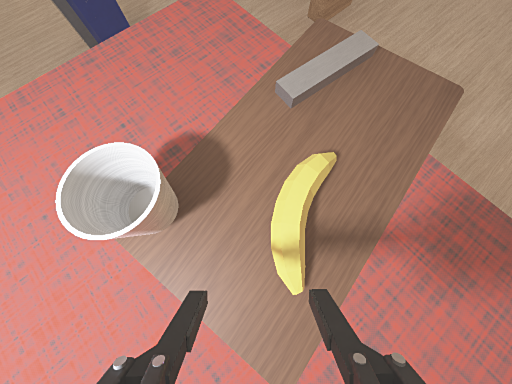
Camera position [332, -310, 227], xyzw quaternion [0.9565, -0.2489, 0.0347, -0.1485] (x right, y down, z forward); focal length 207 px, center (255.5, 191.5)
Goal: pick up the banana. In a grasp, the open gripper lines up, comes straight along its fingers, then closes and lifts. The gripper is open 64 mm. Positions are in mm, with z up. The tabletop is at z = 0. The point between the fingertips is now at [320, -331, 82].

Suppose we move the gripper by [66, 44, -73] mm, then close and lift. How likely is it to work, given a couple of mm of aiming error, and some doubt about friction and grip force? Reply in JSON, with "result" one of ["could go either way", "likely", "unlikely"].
{"result": "likely"}

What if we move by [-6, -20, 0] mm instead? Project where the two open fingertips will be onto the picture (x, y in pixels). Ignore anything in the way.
[213, 334] and [319, 333]

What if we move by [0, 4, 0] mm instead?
[204, 290] and [304, 289]
